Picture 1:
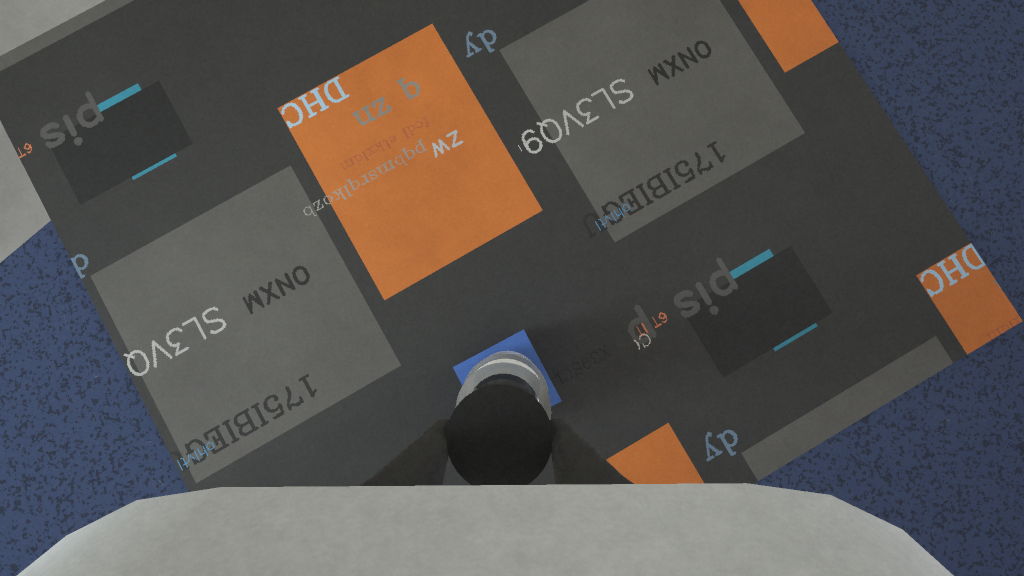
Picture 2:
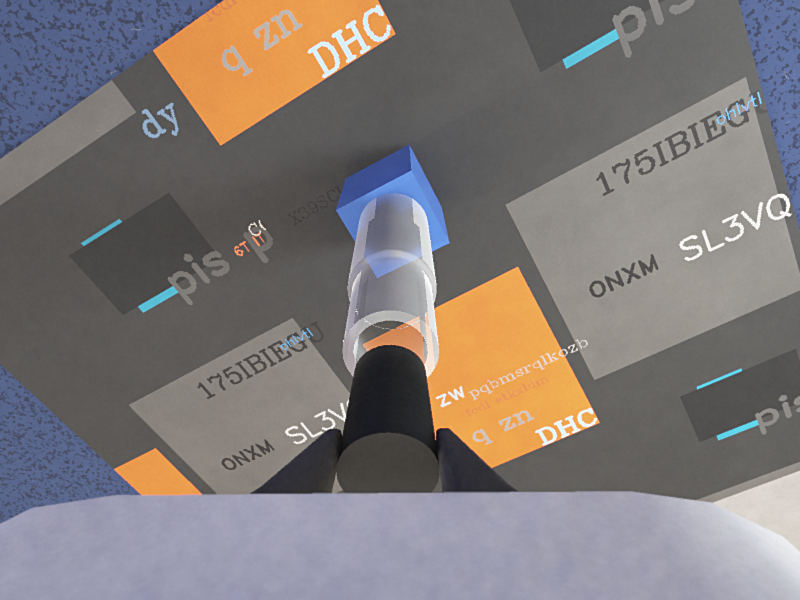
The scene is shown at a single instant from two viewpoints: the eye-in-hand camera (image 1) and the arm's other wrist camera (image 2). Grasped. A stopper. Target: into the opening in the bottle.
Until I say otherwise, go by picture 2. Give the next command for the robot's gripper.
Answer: It's lined up and straight, so push it straight in.
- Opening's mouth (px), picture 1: (503, 410)
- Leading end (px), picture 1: (502, 415)
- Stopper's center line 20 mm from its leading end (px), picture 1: (501, 426)
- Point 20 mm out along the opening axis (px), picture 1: (502, 419)
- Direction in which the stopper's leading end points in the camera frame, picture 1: [0.00, 0.09, 1.00]
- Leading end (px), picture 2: (390, 375)
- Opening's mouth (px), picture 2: (390, 352)
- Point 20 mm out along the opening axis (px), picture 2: (389, 393)
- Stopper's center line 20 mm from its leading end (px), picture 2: (389, 422)
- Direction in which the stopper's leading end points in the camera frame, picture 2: [0.00, -0.46, 0.89]
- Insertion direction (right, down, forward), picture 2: [0.00, -0.46, 0.89]
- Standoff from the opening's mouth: 11.6 mm
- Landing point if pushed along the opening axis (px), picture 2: (390, 352)
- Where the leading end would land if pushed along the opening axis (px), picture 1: (503, 410)
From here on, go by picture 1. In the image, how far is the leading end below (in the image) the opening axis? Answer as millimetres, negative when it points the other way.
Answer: 0.0
